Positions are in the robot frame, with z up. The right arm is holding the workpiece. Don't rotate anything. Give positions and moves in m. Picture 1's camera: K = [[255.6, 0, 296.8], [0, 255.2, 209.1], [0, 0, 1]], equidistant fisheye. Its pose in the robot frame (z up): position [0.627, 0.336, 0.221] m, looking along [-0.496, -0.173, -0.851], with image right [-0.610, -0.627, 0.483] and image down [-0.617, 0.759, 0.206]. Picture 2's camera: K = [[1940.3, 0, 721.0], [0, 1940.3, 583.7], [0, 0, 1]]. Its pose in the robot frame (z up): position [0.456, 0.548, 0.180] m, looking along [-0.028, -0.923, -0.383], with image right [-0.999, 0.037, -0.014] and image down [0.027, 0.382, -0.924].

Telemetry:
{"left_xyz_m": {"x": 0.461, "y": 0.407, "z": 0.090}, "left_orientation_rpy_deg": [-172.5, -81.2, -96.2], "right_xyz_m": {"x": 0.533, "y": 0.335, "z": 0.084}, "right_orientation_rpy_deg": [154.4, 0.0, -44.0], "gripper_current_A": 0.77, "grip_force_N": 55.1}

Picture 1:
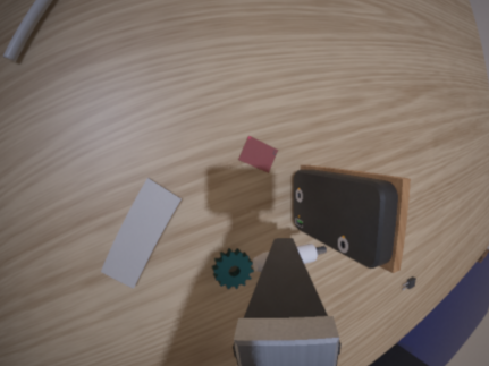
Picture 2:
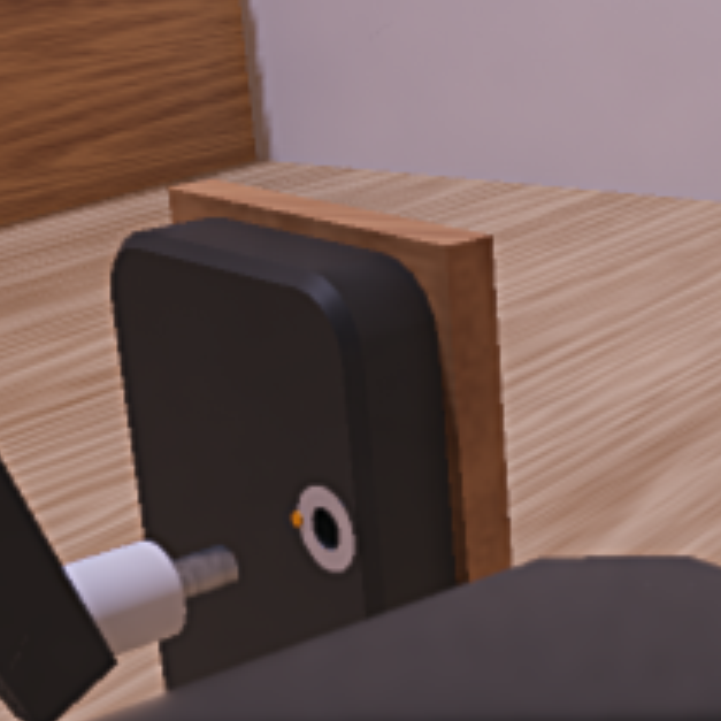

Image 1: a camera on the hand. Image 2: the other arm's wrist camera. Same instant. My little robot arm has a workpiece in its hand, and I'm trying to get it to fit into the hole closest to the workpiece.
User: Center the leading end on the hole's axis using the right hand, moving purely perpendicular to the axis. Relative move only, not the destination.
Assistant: {"x": 0.000, "y": 0.000, "z": 0.000}
